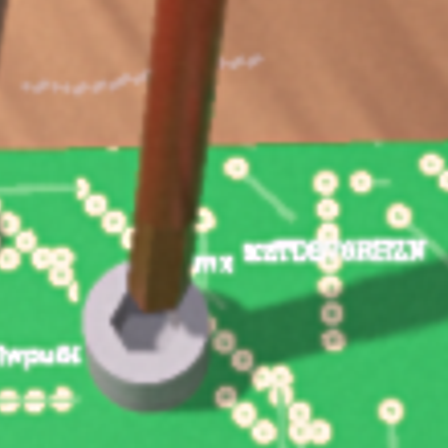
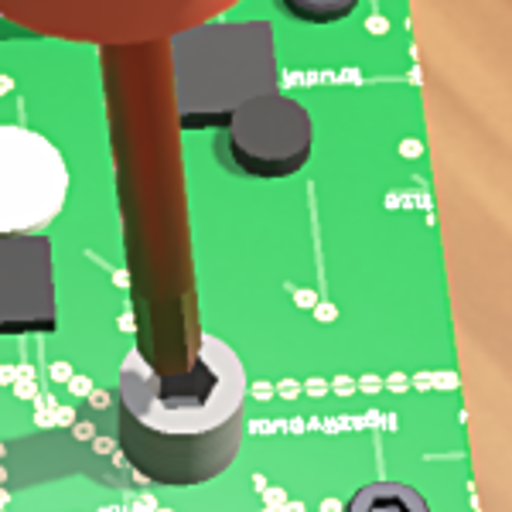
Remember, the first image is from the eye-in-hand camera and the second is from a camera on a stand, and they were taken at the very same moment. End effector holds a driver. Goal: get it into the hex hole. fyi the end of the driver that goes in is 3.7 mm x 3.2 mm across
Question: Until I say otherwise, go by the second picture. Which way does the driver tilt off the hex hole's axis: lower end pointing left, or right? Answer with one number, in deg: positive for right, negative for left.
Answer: 4

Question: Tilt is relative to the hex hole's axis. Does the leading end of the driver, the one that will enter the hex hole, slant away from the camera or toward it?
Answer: away

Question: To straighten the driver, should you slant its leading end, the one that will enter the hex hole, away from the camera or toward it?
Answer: toward

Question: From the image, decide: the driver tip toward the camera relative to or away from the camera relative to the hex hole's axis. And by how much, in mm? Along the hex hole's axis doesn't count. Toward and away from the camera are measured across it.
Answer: toward, 0.6 mm
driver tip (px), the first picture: [157, 288]
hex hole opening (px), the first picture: [145, 320]
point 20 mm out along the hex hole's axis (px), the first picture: [136, 194]
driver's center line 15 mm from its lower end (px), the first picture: [173, 153]
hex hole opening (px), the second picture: [182, 381]
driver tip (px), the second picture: [170, 350]
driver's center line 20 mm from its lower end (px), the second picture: [151, 188]
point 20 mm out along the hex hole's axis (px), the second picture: [190, 174]
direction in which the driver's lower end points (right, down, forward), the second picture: [0.02, 0.41, 0.91]
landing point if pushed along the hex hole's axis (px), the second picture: [168, 389]
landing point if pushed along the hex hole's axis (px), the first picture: [159, 311]

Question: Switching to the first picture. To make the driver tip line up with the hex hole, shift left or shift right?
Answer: left

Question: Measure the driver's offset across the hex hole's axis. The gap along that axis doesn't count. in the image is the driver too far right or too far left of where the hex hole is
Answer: too far right
